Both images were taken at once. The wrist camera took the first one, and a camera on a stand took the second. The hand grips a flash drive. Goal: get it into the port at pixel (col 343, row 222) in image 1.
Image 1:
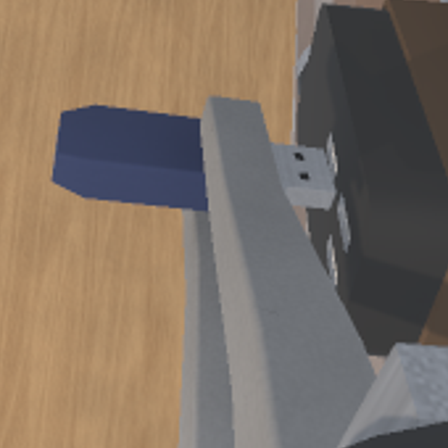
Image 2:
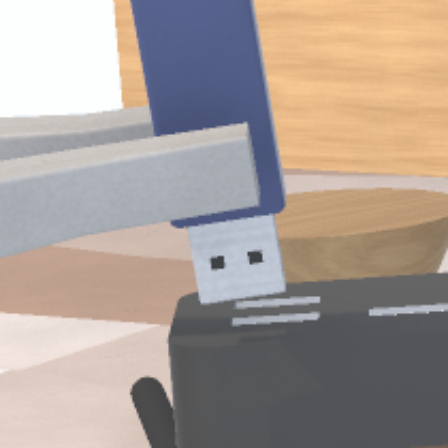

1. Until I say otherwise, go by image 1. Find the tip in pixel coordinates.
[327, 178]
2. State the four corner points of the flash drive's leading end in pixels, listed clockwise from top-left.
[324, 148], [337, 192], [329, 210], [317, 165]
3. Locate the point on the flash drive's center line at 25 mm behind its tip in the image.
[198, 163]
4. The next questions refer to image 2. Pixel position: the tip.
[243, 294]
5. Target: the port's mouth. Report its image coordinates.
[274, 318]
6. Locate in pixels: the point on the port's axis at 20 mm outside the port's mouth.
[264, 181]
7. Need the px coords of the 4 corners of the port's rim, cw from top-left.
[231, 318], [318, 312], [318, 319], [230, 325]
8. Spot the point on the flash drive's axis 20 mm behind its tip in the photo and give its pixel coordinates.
[219, 156]
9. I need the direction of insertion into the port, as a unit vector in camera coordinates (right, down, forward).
[0.07, 0.97, 0.23]
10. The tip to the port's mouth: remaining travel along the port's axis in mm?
6.7 mm
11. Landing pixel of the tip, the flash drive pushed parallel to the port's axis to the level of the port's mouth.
[247, 341]
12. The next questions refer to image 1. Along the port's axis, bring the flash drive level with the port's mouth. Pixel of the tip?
[361, 181]
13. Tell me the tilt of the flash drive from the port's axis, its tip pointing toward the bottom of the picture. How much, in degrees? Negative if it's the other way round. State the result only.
1
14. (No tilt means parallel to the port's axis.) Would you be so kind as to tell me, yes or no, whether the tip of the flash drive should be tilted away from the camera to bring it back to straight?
No
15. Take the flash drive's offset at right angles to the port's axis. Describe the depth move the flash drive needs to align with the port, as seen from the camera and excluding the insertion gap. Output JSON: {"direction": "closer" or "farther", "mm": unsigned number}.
{"direction": "farther", "mm": 12.5}
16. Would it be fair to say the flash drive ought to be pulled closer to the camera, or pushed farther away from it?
pushed
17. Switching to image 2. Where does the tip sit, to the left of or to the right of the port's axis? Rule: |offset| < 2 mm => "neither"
Left
